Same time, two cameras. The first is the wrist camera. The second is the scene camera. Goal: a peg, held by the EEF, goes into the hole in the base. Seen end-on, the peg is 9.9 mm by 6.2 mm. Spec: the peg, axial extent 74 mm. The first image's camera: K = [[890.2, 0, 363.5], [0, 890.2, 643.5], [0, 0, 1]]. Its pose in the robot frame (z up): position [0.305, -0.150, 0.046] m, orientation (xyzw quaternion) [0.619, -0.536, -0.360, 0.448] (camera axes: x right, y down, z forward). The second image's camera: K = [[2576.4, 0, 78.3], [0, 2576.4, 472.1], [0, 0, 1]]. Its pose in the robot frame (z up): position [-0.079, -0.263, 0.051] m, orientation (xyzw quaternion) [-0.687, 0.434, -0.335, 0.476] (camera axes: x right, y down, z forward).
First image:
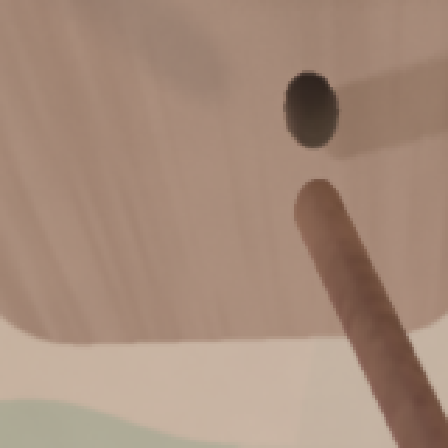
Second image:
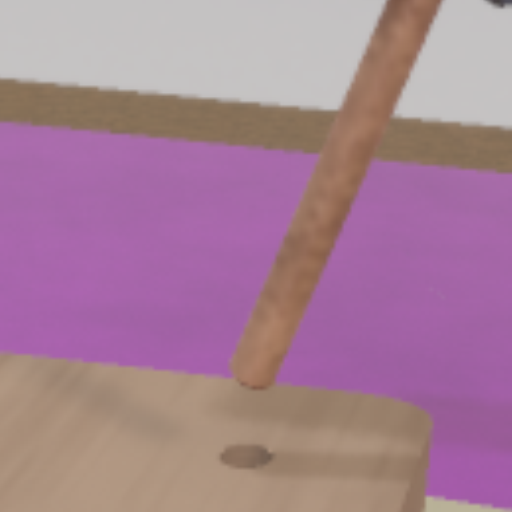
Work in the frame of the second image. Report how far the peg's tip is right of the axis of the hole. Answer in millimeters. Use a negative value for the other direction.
0
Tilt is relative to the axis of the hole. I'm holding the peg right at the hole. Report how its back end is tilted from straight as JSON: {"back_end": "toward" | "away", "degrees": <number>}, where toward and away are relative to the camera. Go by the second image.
{"back_end": "toward", "degrees": 2}
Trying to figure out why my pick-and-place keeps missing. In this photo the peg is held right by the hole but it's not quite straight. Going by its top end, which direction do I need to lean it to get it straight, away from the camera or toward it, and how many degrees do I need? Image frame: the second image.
Away from the camera, 2°
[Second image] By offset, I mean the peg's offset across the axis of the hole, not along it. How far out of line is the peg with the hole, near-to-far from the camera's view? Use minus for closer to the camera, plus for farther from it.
-4 mm
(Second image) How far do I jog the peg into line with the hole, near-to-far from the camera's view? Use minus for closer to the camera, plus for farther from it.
+4 mm
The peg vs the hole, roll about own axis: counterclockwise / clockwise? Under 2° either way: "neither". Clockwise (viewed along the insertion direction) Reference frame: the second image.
counterclockwise
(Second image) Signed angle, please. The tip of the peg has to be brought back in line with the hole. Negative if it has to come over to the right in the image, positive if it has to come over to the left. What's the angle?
-19°
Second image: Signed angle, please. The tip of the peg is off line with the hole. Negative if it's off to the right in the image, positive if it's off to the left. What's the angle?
19°
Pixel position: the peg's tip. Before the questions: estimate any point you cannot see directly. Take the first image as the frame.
[317, 209]
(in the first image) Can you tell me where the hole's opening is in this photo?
[310, 112]
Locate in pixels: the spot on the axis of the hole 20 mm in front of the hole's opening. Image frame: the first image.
[313, 238]
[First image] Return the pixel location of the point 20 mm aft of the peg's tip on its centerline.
[374, 332]
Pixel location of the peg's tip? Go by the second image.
[250, 376]
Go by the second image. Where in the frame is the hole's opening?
[246, 455]
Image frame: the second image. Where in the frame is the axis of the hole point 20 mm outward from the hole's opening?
[256, 307]
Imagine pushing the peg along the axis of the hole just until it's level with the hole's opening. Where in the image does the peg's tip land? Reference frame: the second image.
[243, 464]
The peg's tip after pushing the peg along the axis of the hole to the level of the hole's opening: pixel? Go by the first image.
[315, 138]
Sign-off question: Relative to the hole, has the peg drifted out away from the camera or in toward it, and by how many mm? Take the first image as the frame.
Out away from the camera, 4 mm
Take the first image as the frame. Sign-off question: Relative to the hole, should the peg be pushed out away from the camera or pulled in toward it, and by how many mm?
In toward the camera, 4 mm
